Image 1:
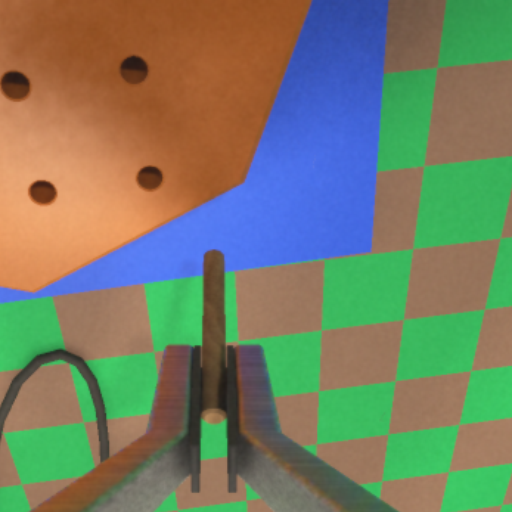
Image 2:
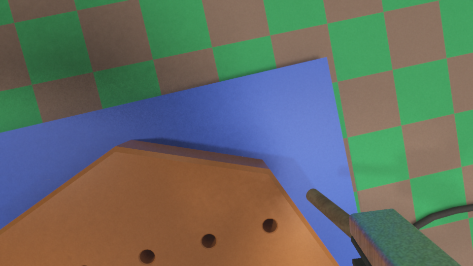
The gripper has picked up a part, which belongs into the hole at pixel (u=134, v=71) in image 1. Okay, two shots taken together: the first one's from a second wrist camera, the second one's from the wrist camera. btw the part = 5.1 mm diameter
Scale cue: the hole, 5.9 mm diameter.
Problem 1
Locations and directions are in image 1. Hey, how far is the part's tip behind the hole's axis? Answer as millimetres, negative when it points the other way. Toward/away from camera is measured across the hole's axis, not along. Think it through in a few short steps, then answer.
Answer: Image 1: leading end at (213, 255), hole at (134, 71)
Image 2: leading end at (311, 194), hole at (209, 241)
Let g be the gap along the axis, d the offset away from image 1's camera, and s the offset to the right in image 1
s ≈ 9.8 mm
In image 1 it looks 42.7 mm out along the axis: 0.34 g + 0.94 d - 0.08 s = 42.7
In image 2 it looks -18.1 mm out along the axis: 0.43 g - 0.33 d - 0.84 s = -18.1
Solving: g = 9.8 mm, d = 42.7 mm
Answer: 42.7
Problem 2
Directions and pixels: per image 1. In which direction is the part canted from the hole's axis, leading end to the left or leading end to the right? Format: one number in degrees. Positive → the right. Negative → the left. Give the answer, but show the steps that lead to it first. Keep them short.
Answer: Leading end at (213, 255)
30 mm back along its center line: (213, 351)
If it were straight, that would be at (231, 333)
The difference has a component of 20.6 px to the left
At about 4.74 px/mm, that's 20.6 / 4.74 = 4.3 mm
Its tail end leans asin(4.3 / 30) = 8° that way, so its leading end points to the right
Answer: 8
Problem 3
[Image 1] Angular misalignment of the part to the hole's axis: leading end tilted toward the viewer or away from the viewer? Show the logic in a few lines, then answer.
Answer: If it were straight, the part would be seen about 34° from end-on
It's seen about 42° from end-on
Its tail end leans 42 - 34 = 8° away from the viewer, so its leading end points toward the viewer
Answer: toward
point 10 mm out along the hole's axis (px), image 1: (136, 88)
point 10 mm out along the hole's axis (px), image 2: (208, 253)
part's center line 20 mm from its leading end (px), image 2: (342, 219)
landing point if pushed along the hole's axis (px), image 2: (303, 186)
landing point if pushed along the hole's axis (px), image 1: (208, 233)
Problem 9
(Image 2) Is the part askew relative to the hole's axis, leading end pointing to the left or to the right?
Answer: left
